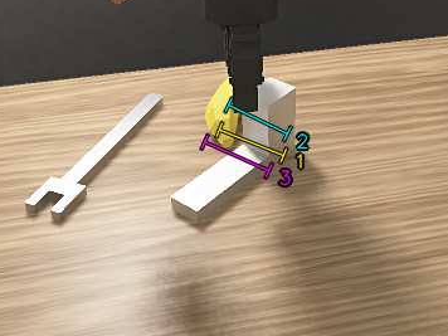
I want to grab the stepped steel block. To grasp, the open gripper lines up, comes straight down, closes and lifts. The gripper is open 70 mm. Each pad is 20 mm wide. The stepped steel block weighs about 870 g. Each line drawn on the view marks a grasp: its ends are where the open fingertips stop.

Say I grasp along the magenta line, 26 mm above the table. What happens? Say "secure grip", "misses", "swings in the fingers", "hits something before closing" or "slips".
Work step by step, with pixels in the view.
Open fingertips: (204, 141) and (268, 170)
Way in: clear.
Between the pads: nothing. They close 13 mm short of it.
Answer: misses
